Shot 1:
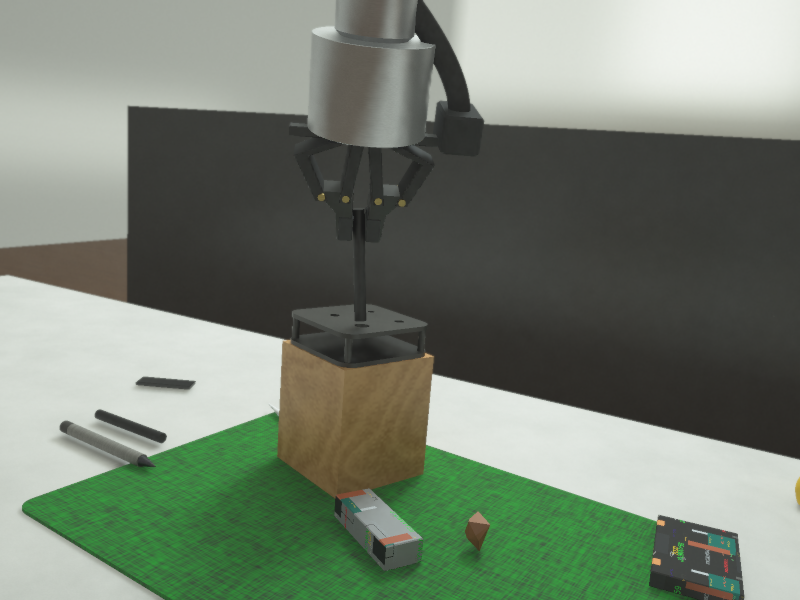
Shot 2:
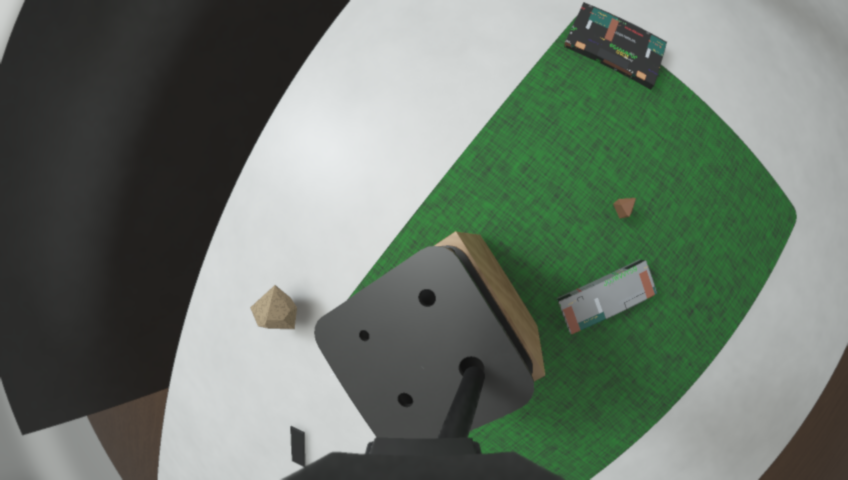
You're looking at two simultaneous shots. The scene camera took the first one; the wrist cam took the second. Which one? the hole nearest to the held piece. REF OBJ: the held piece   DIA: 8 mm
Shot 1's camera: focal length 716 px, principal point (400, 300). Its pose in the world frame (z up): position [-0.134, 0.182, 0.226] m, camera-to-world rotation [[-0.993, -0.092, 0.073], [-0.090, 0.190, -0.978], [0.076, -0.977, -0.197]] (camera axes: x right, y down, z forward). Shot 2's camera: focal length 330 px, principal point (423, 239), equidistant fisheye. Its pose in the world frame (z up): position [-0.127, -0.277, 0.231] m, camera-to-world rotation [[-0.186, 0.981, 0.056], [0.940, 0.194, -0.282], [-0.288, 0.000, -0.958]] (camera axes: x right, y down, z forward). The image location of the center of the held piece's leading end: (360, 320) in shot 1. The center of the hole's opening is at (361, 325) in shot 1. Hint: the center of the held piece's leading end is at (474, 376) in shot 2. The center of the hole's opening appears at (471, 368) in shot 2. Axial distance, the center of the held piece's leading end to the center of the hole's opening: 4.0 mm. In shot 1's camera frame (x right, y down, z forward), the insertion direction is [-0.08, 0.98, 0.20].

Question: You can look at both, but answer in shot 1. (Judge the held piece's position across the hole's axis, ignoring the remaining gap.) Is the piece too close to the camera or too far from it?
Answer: Too close

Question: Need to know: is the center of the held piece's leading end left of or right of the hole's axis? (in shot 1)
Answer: Left

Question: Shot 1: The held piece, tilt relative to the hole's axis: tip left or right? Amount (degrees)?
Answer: 5 degrees right

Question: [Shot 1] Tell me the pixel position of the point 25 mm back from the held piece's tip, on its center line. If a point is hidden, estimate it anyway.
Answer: (359, 283)

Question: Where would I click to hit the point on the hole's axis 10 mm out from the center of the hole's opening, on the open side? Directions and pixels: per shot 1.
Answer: (362, 311)

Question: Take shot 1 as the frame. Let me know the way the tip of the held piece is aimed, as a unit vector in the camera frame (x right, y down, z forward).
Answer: [0.01, 0.98, 0.20]

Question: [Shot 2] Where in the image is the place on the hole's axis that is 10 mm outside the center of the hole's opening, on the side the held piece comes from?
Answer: (467, 378)

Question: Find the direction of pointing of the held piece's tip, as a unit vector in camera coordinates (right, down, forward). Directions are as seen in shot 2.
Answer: [0.29, -0.08, 0.95]

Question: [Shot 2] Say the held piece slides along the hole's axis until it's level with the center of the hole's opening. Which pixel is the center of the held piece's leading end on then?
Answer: (475, 371)

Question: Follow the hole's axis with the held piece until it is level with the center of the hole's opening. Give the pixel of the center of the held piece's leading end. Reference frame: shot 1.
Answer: (359, 326)

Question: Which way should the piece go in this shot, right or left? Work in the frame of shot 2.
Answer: It should go left.
